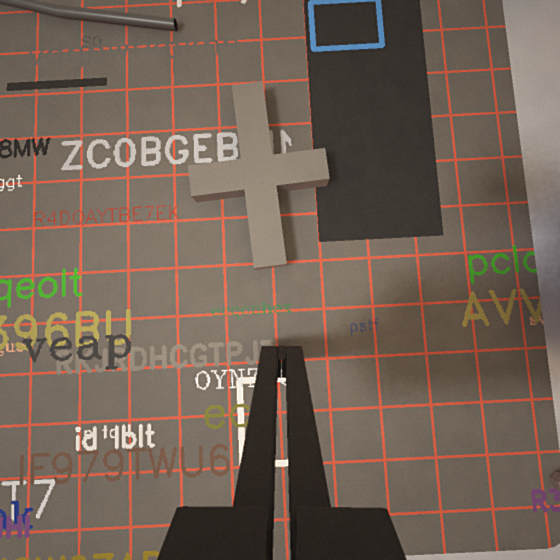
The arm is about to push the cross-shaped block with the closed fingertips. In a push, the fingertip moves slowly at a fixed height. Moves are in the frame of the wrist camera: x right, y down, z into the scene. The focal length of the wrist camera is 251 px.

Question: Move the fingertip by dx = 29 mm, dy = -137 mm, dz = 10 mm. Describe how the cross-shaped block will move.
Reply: It slides, and turns counterclockwise by about 50° (seen from above).
